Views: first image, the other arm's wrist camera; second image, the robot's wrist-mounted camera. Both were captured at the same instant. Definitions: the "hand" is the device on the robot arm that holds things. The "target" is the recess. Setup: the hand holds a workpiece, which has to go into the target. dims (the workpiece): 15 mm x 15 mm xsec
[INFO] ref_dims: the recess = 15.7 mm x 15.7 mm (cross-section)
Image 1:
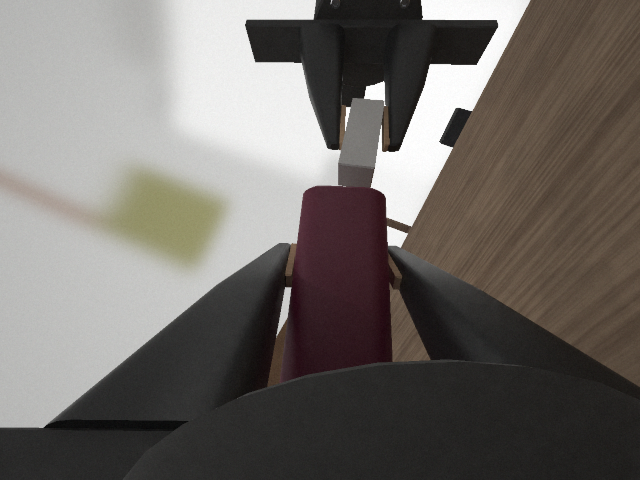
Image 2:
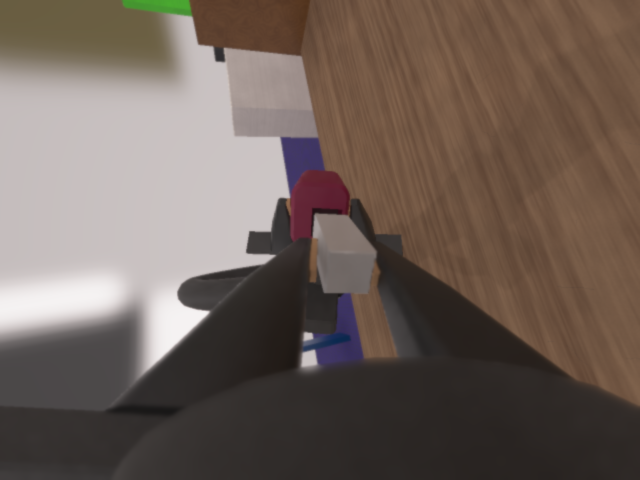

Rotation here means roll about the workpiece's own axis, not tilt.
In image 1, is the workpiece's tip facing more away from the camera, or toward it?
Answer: Toward
